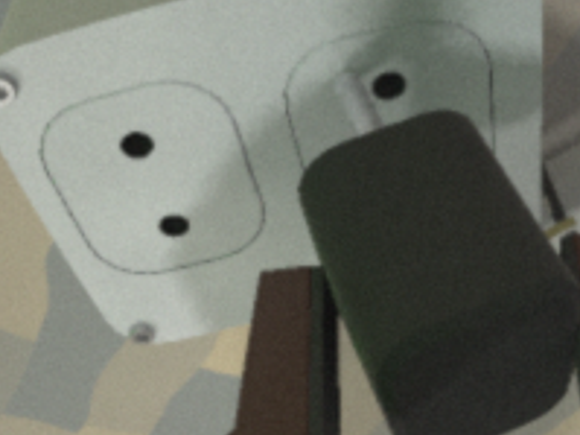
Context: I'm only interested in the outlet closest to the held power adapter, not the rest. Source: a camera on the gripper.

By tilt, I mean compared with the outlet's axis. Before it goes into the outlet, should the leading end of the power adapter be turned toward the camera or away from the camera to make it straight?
away

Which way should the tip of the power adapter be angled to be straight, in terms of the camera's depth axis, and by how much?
Away from the camera, 4°

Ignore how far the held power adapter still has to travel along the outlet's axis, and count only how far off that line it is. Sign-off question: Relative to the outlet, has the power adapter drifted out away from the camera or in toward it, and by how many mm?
In toward the camera, 3.8 mm

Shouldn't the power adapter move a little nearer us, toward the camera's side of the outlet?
No

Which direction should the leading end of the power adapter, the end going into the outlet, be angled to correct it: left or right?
right

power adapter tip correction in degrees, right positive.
10

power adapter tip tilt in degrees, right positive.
-10

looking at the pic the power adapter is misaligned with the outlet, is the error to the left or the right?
to the left
